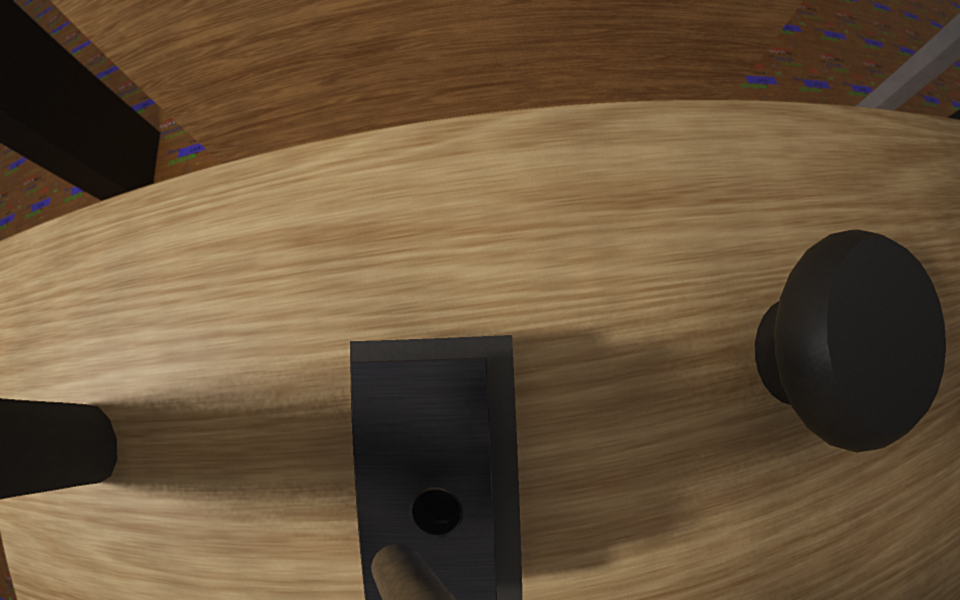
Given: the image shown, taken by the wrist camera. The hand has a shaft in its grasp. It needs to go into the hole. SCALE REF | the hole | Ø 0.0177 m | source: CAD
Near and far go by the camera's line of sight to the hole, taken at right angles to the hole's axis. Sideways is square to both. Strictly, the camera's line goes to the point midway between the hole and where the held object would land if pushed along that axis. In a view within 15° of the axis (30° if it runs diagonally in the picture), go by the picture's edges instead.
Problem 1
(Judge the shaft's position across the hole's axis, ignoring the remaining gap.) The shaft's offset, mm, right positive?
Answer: -3.8 mm
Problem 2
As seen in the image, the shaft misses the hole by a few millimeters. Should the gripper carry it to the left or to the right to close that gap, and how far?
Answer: To the right, 3.8 mm
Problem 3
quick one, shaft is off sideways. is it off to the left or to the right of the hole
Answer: to the left
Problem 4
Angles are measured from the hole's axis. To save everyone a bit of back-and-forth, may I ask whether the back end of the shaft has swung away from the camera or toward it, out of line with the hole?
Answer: Toward
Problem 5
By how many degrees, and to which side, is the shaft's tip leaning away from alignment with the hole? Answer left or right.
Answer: 16.7 degrees, left
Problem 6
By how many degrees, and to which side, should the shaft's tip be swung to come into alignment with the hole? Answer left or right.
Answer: 16.7 degrees, right
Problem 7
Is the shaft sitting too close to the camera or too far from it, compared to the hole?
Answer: Too far
